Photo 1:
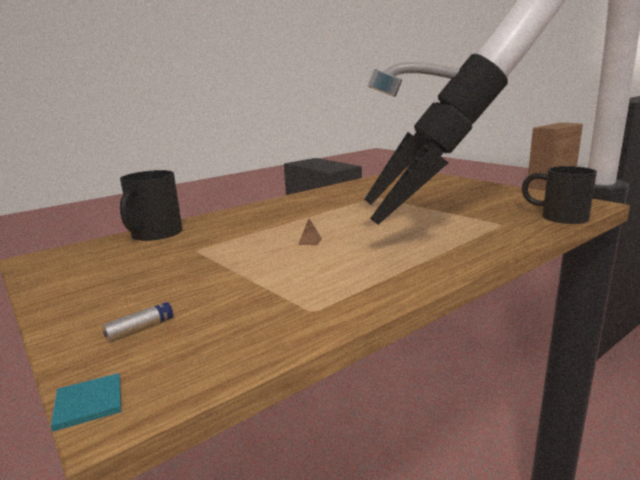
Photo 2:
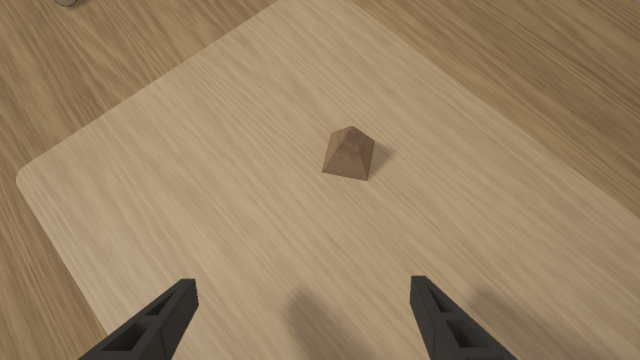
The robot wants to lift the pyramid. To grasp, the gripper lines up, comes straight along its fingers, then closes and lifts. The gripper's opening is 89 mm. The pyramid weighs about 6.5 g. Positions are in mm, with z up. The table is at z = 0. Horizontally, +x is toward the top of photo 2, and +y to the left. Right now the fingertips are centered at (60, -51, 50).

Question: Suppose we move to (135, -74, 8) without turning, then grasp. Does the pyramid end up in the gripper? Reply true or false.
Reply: false

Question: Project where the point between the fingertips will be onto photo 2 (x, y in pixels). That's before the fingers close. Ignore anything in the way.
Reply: (347, 169)

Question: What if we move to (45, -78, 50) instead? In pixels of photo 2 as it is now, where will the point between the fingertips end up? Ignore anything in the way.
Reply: (369, 331)

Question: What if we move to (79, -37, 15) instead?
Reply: (281, 260)
